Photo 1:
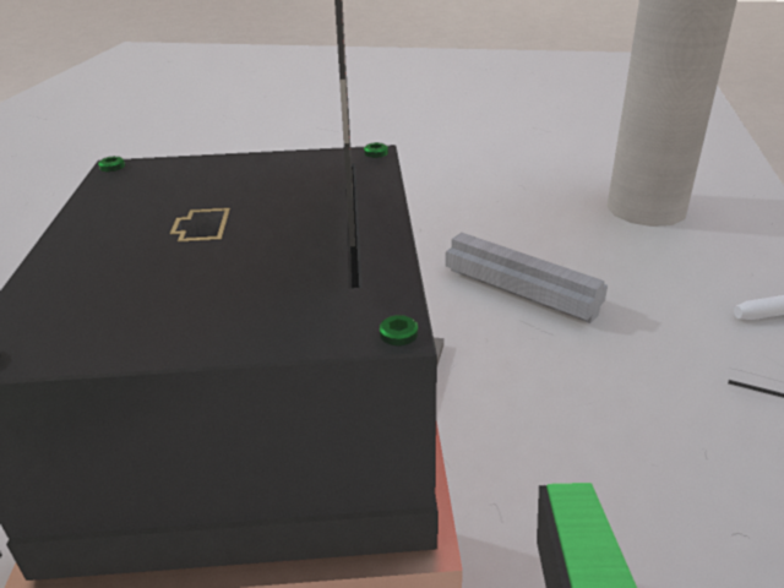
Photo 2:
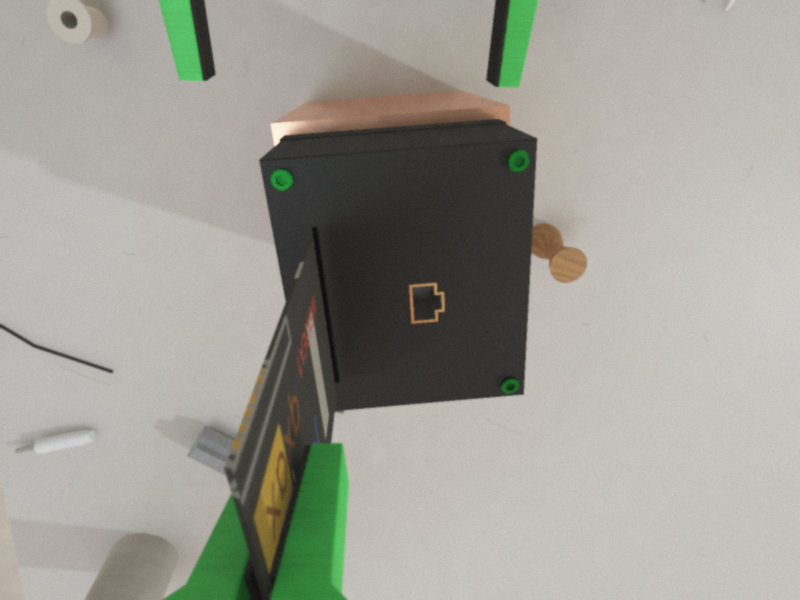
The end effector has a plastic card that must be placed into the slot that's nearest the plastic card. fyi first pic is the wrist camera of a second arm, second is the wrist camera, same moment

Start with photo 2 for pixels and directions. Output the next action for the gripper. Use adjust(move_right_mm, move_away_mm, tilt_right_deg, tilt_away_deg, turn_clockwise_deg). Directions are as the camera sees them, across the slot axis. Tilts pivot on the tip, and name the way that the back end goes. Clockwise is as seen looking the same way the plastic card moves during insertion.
adjust(0.0, 0.0, 0, 0, 0)

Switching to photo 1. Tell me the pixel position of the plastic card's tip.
[350, 181]

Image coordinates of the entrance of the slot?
[352, 215]

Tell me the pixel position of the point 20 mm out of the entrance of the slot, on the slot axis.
[346, 123]

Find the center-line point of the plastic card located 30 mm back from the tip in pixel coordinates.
[340, 26]

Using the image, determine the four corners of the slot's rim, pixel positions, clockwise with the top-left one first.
[347, 166], [353, 166], [359, 283], [351, 283]

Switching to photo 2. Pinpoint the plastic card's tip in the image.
[324, 323]

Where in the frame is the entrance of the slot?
[326, 311]

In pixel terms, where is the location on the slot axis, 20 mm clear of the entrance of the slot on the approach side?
[320, 344]

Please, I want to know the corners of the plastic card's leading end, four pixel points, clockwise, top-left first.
[310, 242], [313, 242], [336, 393], [333, 393]

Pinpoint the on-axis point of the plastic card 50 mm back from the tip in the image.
[302, 438]

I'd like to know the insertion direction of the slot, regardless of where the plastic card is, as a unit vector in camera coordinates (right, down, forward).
[-0.05, -0.43, 0.90]

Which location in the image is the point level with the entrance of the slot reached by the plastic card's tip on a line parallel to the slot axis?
[326, 311]

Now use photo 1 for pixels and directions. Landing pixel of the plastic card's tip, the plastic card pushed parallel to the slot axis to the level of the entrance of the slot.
[352, 215]
